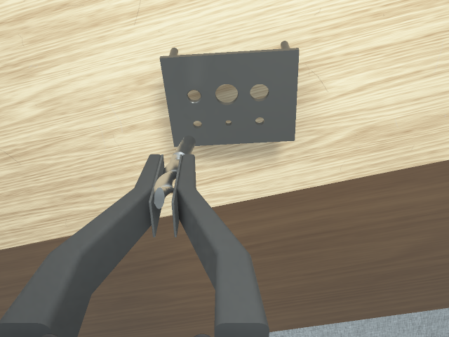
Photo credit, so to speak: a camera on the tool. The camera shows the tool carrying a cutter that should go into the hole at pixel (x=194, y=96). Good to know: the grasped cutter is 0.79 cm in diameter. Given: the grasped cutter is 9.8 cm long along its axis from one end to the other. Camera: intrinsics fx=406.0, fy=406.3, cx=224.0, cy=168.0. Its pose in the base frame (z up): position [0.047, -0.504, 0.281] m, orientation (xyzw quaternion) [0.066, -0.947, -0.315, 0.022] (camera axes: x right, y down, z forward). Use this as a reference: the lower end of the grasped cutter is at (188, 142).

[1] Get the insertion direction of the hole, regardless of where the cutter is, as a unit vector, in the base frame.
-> [0.00, 0.00, -1.00]
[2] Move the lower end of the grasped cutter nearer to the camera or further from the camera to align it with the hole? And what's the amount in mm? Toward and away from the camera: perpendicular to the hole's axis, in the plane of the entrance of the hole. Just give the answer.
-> nearer, 12.9 mm
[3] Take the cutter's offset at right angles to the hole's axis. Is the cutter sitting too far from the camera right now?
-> Yes
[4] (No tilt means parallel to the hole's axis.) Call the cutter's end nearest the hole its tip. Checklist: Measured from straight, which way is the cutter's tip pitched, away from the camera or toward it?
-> The tip is pitched 21° away from the camera.
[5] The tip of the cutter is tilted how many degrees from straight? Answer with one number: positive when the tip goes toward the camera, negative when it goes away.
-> -21°
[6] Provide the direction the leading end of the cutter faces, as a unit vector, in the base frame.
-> [-0.07, 0.36, -0.93]
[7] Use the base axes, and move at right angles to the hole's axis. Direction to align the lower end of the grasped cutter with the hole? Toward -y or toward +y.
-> -y
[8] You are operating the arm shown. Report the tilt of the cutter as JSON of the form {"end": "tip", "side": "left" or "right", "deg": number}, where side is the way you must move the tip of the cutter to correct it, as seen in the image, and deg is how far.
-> {"end": "tip", "side": "left", "deg": 4}
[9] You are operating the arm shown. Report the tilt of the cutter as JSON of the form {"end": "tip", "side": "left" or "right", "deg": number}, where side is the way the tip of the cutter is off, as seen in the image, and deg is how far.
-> {"end": "tip", "side": "right", "deg": 4}
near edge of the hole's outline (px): (194, 90)
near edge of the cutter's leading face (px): (189, 136)
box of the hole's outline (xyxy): [187, 90, 200, 102]
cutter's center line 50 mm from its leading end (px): (177, 163)
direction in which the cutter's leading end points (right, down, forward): [0.02, -0.26, 0.97]
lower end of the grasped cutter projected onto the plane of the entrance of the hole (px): (192, 114)
